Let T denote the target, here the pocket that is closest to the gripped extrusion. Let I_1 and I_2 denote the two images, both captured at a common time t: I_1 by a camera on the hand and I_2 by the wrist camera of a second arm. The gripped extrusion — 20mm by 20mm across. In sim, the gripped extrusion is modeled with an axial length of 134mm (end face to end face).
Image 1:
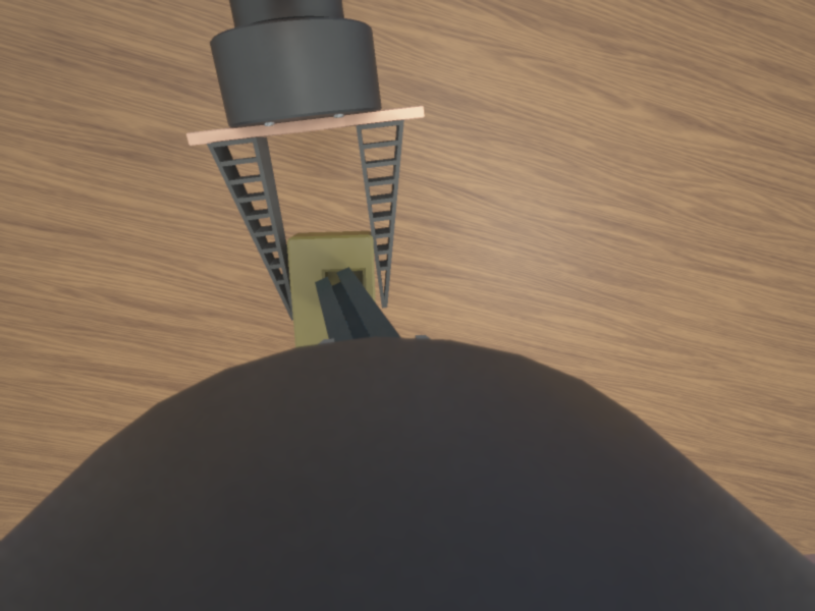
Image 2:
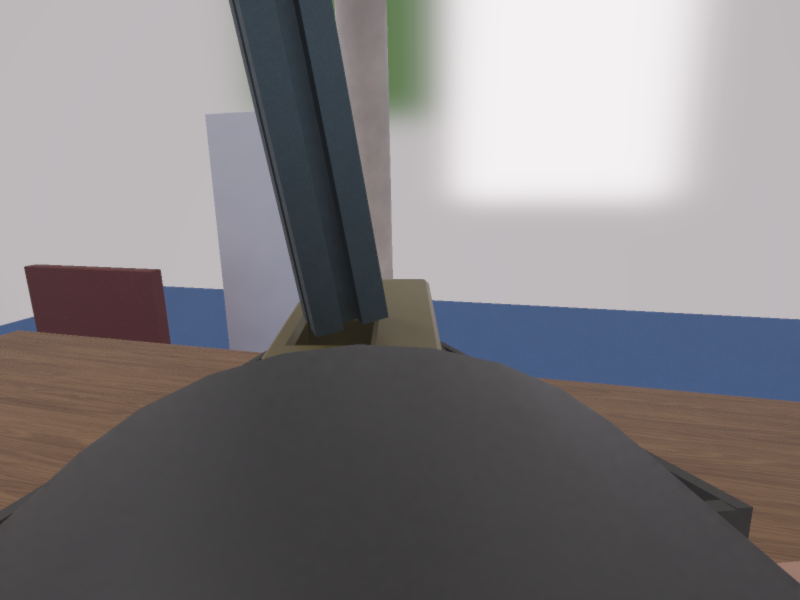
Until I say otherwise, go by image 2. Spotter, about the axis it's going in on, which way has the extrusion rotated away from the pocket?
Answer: Counterclockwise
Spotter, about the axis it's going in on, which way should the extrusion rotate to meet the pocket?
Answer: Clockwise
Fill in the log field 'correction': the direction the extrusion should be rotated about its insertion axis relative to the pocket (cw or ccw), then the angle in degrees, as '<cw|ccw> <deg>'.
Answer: cw 21
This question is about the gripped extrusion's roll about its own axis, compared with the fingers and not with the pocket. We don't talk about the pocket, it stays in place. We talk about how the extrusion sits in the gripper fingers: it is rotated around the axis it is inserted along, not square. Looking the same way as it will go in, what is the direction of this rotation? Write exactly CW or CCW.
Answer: CCW
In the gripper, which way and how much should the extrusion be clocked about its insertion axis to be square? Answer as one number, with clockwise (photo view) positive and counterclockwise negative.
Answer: 21°
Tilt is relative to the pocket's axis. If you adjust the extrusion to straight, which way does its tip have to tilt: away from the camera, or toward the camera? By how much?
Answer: Away from the camera, 2 degrees
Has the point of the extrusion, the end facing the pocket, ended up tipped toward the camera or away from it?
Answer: Toward the camera
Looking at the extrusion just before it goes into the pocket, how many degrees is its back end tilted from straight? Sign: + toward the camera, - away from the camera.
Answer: -2°
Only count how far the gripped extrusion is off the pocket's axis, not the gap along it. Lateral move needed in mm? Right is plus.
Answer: -2 mm
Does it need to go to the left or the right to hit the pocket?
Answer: left
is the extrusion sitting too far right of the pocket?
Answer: yes
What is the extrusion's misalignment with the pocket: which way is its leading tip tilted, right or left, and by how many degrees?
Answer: Right, 9 degrees
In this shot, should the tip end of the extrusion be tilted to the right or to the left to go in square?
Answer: It should be tilted to the left.
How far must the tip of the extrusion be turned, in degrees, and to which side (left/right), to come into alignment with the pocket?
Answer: 9 degrees, left
